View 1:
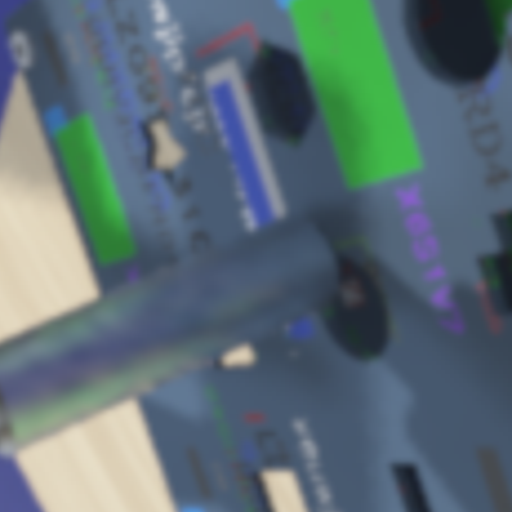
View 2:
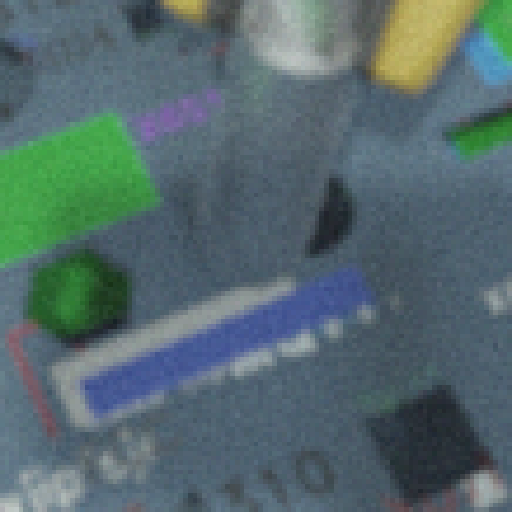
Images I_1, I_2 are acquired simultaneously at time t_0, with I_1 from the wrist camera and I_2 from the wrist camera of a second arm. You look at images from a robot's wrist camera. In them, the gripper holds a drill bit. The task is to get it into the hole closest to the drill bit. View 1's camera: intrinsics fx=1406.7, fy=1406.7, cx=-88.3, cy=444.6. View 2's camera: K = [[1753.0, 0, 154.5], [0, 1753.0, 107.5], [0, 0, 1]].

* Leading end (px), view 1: (313, 258)
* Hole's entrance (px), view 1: (351, 309)
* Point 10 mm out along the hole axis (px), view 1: (273, 341)
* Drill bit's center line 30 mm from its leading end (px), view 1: (71, 367)
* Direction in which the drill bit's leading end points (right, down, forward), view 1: [0.88, -0.40, 0.24]
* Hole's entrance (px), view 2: (296, 206)
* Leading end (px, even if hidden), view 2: (250, 243)
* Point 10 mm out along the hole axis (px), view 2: (305, 157)
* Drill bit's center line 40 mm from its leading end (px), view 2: (306, 13)
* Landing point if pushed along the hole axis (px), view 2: (249, 247)
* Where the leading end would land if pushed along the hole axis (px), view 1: (320, 255)
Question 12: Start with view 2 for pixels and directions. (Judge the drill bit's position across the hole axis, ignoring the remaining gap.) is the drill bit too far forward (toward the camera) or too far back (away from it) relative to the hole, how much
too far forward, 5.4 mm
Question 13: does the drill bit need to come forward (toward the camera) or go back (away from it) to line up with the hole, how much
back, 5.4 mm
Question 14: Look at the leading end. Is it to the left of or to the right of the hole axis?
Left
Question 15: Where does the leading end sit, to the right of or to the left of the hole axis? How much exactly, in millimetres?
Left, 4.0 mm
